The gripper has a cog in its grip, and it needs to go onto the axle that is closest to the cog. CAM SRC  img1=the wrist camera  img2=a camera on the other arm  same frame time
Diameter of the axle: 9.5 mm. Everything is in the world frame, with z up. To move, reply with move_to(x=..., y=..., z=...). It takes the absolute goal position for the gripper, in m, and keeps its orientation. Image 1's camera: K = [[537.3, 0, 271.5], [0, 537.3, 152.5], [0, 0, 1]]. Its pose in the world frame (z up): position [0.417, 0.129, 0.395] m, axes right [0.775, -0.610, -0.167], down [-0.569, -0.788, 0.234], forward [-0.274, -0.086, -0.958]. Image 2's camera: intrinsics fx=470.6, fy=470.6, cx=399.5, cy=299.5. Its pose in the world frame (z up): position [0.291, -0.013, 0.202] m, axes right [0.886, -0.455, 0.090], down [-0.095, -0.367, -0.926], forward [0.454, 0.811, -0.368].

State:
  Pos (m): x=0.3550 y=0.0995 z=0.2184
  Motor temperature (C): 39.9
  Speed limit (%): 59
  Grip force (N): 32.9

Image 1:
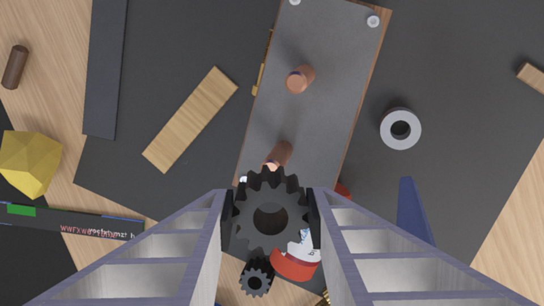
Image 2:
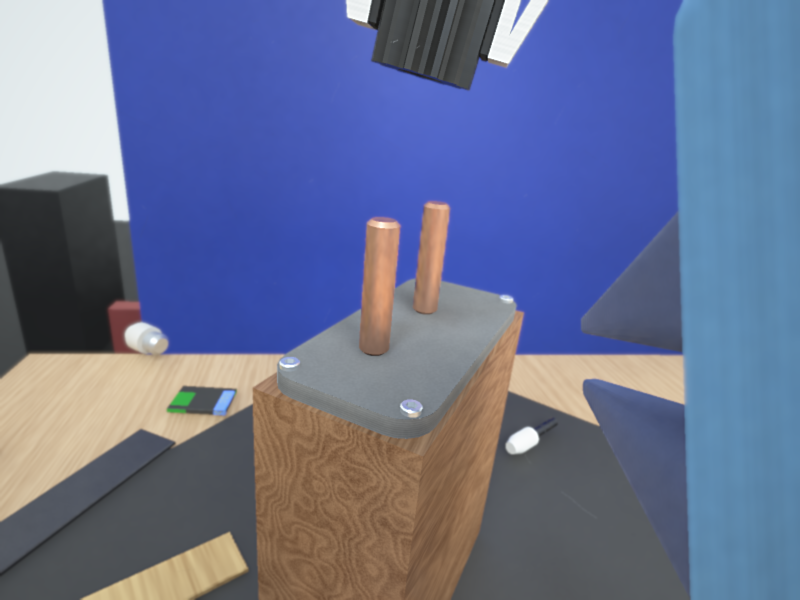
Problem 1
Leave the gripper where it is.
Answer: move_to(x=0.3550, y=0.0995, z=0.2184)
